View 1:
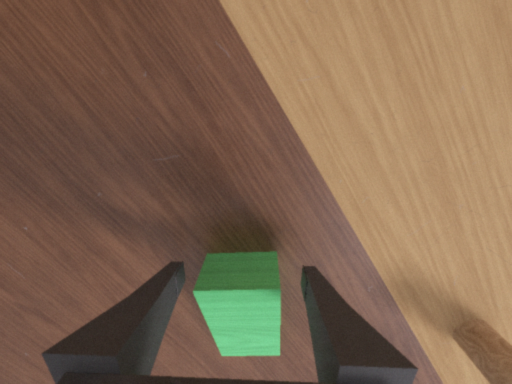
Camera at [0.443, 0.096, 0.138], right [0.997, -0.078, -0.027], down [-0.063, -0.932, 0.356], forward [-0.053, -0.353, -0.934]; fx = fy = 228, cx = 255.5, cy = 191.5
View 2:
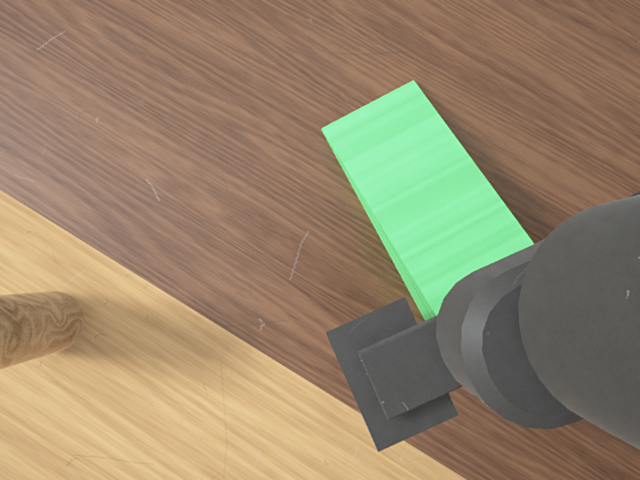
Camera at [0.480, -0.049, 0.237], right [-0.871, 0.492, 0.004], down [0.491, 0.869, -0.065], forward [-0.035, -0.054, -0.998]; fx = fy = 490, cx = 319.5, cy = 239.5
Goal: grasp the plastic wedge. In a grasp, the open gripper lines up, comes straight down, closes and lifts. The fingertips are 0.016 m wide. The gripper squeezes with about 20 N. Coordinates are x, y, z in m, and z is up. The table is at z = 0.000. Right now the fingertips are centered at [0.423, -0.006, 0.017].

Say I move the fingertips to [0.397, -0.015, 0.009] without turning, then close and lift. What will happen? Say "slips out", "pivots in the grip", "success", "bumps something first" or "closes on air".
bumps something first

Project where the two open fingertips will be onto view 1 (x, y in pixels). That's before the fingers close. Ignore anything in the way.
[154, 275] and [261, 278]
